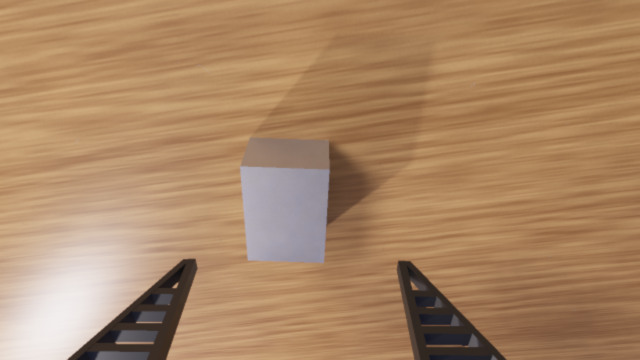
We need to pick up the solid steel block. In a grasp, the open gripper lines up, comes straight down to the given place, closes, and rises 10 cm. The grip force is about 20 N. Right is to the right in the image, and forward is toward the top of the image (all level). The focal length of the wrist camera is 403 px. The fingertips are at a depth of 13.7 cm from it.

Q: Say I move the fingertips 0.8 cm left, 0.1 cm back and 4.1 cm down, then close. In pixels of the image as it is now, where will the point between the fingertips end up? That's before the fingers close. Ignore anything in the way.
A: (283, 196)

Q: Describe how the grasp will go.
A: It's held firmly, and lifts cleanly.
